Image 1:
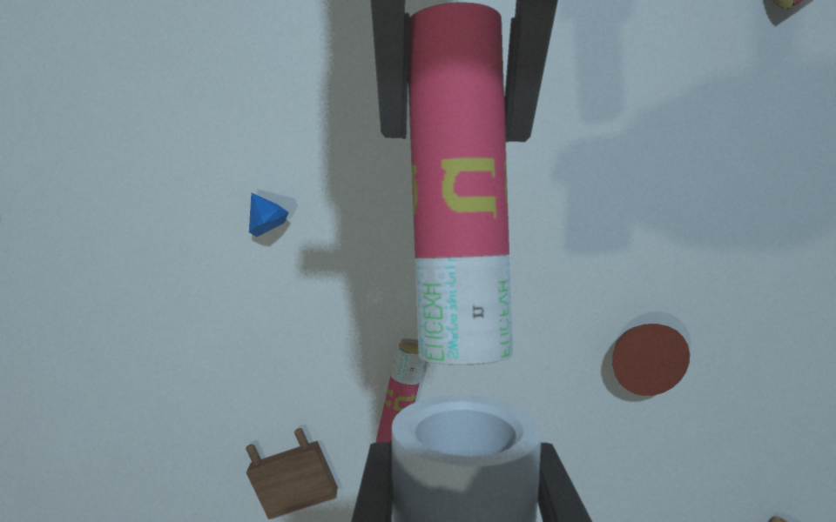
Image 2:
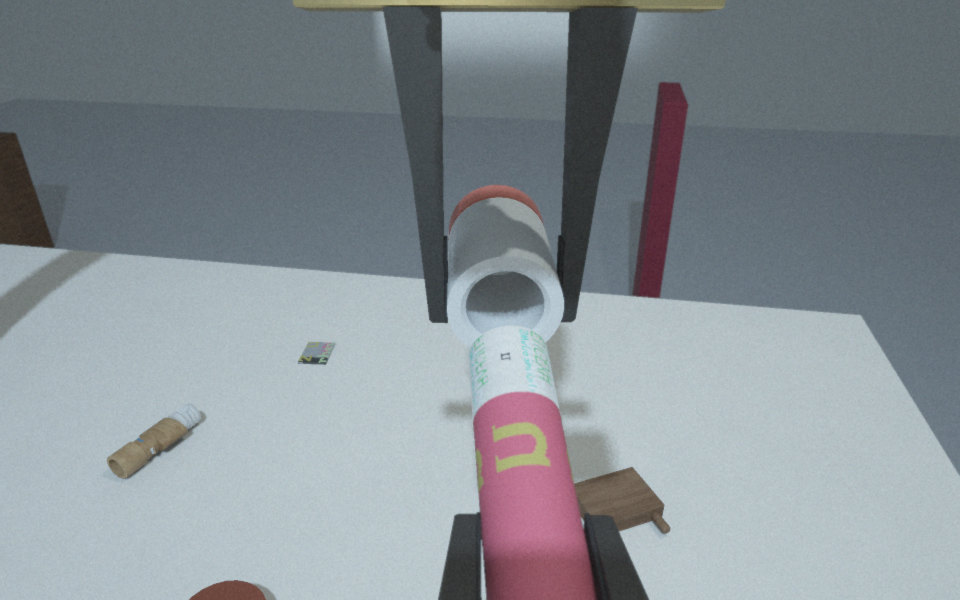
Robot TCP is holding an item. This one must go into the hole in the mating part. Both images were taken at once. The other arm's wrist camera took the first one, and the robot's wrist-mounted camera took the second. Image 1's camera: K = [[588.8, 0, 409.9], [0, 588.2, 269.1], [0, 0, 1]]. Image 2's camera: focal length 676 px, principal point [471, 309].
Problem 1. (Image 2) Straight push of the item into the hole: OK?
No. Tilt the item's tail end 11° toward the viewer, pivoting on its tip. Move the item 0.0008 m to the right and 0.0045 m toward the viewer. Then push it straight in.
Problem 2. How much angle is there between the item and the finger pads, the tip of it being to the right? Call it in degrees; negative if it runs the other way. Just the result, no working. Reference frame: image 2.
-4
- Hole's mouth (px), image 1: [465, 426]
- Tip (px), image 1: [465, 356]
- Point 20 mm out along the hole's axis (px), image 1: [467, 327]
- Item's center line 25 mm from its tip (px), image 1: [461, 229]
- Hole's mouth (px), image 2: [505, 308]
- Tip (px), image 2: [507, 353]
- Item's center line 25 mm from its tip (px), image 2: [519, 441]
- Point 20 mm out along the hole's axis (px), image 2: [511, 355]
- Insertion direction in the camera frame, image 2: [-0.02, -0.51, 0.86]
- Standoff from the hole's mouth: 0.0125 m
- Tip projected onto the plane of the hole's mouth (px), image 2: [504, 325]
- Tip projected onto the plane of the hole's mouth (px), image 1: [464, 415]
